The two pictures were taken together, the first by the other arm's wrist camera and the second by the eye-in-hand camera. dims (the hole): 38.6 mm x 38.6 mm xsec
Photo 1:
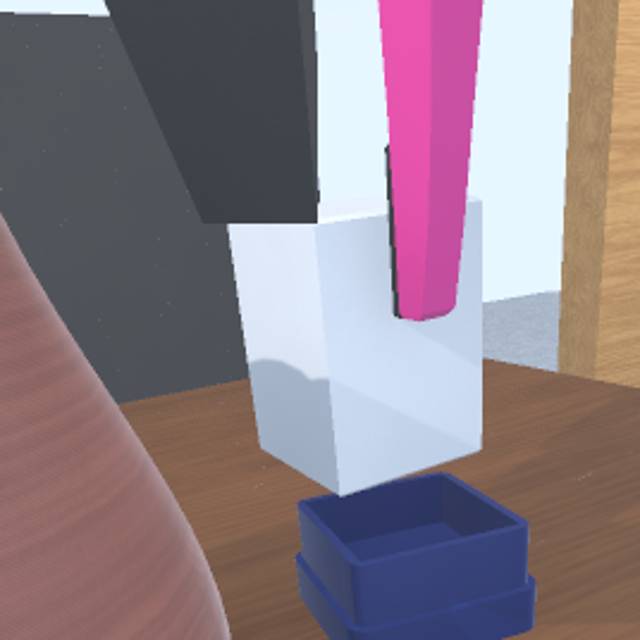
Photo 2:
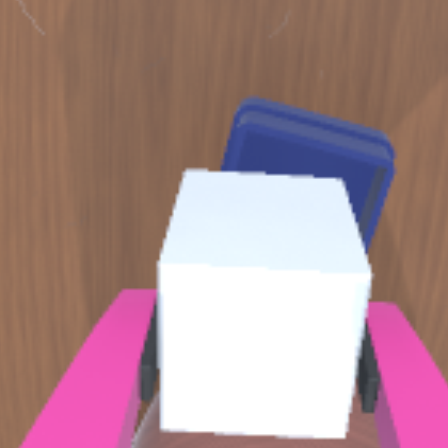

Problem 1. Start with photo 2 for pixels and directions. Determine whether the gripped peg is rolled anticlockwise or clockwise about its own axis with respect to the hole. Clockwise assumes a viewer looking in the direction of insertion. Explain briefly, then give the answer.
Across its leading end, its midline runs from (187, 239) to (330, 247)
Matched to the hole, that would run from (189, 227) to (327, 259)
So it's rolled about 11° anticlockwise
Answer: Anticlockwise
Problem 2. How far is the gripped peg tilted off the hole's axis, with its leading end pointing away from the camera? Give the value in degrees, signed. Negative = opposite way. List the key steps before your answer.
Leading end at (259, 243)
50 mm back along its center line: (259, 349)
If it were straight, that would be at (248, 341)
The difference has a component of 7.5 px further from the camera
At about 4.41 px/mm, that's 7.5 / 4.41 = 1.7 mm
Its back end leans asin(1.7 / 50) = 2° that way, so its leading end points nearer to the camera
Answer: -2
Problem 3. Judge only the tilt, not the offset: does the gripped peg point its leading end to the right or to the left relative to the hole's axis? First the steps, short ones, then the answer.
Leading end at (259, 243)
50 mm back along its center line: (259, 349)
If it were straight, that would be at (248, 341)
The difference has a component of 10.8 px to the right
At about 5.17 px/mm, that's 10.8 / 5.17 = 2.1 mm
Its back end leans asin(2.1 / 50) = 2° that way, so its leading end points to the left
Answer: Left
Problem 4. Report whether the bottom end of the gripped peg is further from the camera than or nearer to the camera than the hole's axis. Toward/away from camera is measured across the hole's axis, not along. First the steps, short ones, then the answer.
Photo 2: leading end at (259, 243), hole at (298, 214)
Photo 1: leading end at (367, 451), hole at (405, 512)
Let g be the gap along the axis, d the offset away from photo 2's camera, and s the offset to the right in photo 2
s ≈ -9.9 mm
In photo 2 it looks 7.1 mm out along the axis: 0.34 g + 0.94 d + 0.07 s = 7.1
In photo 1 it looks 15.0 mm out along the axis: 0.92 g - 0.23 d - 0.31 s = 15.0
Solving: g = 13.8 mm, d = 3.3 mm
Answer: Further
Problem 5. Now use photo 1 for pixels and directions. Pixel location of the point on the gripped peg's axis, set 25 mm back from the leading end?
(359, 347)
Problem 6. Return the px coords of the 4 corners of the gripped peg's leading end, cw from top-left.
(265, 450), (387, 416), (476, 452), (341, 497)
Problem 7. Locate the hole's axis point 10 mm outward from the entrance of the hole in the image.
(403, 473)
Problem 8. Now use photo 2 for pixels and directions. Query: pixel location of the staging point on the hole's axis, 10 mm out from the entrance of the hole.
(298, 227)
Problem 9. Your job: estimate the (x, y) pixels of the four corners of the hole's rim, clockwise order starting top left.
(246, 130), (387, 168), (344, 292), (213, 259)
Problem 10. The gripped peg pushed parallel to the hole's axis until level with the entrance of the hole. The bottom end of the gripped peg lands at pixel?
(261, 224)
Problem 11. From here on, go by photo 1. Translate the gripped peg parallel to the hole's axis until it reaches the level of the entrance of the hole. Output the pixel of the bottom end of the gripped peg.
(370, 504)
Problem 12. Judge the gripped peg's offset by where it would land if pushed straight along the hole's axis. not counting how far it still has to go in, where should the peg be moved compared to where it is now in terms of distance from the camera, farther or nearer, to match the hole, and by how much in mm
nearer, 6.3 mm
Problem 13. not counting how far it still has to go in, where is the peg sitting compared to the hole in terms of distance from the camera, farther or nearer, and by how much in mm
farther, 6.3 mm
